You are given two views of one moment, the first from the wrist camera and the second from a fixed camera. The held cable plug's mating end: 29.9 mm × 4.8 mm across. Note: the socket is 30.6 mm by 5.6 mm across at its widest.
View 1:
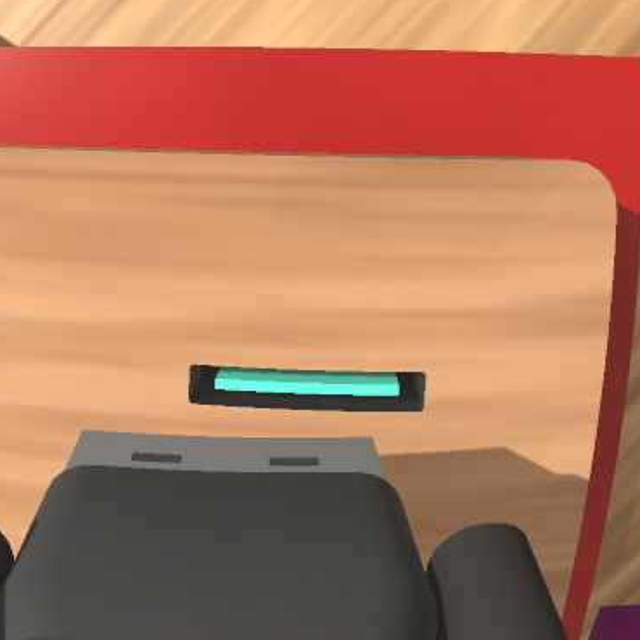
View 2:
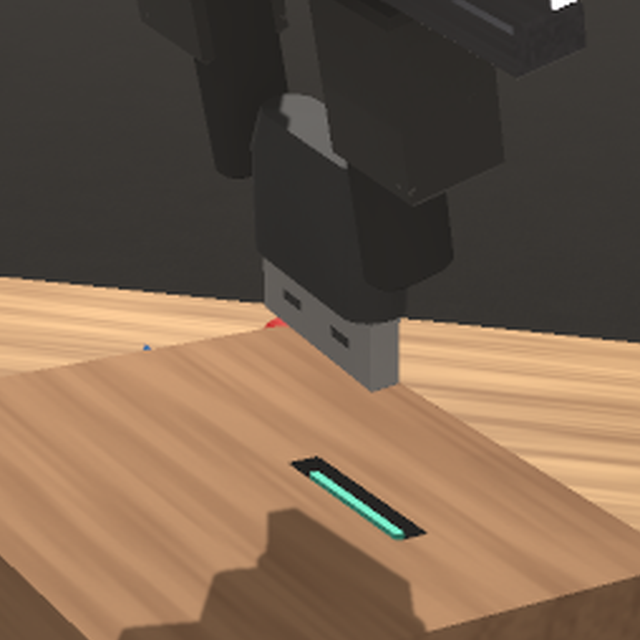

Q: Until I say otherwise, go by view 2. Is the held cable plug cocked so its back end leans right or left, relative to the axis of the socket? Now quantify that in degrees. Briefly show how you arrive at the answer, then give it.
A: Leading end at (330, 345)
30 mm back along its center line: (327, 150)
If it were straight, that would be at (338, 139)
The difference has a component of 9.8 px left
At about 7.28 px/mm, that's 9.8 / 7.28 = 1.3 mm
Its back end leans asin(1.3 / 30) = 2° that way, so its leading end points right
Final answer: 2 deg left

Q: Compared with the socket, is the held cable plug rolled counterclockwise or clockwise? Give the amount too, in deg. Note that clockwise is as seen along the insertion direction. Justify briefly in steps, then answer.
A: Across its leading end, its midline runs from (316, 349) to (344, 340)
Matched to the socket, that would run from (316, 349) to (344, 340)
So it's rolled about 0°
Final answer: 0 deg

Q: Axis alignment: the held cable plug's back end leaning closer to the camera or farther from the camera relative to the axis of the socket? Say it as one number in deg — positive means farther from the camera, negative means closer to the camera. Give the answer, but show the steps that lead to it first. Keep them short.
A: If it were straight, the held cable plug would be seen about 69° from end-on
It's seen about 61° from end-on
Its back end leans 69 - 61 = 8° closer to the camera, so its leading end points farther from the camera
Final answer: -8

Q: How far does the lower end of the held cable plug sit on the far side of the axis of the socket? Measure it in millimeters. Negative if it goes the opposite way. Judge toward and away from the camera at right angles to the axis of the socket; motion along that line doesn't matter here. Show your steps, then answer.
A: View 2: leading end at (330, 345), socket at (355, 497)
View 1: leading end at (226, 455), socket at (306, 390)
Let g be the gap along the axis, d the offset away from view 2's camera, and s the offset to the right in view 2
s ≈ -4.6 mm
In view 2 it looks 21.8 mm out along the axis: 0.91 g + 0.42 d = 21.8
In view 1 it looks -7.7 mm across the axis (right is positive): -0.85 d + 0.52 s = -7.7
Solving: g = 21.1 mm, d = 6.2 mm
Final answer: 6.2
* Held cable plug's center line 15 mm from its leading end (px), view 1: (221, 540)
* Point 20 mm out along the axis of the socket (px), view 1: (302, 450)
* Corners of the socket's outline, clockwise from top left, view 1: (189, 364), (426, 371), (423, 412), (188, 403)
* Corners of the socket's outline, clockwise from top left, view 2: (286, 462), (318, 456), (429, 533), (396, 541)
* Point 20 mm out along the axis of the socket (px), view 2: (361, 369)
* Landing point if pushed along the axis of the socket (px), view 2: (325, 478)
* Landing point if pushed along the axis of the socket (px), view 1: (246, 391)

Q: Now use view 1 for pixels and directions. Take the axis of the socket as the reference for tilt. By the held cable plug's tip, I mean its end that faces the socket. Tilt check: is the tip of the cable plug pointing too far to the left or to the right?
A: left

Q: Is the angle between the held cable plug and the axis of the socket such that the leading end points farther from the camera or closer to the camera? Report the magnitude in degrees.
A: 6 deg closer

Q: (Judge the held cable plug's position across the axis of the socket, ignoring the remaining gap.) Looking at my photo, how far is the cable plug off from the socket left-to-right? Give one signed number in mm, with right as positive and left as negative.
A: -7.5 mm
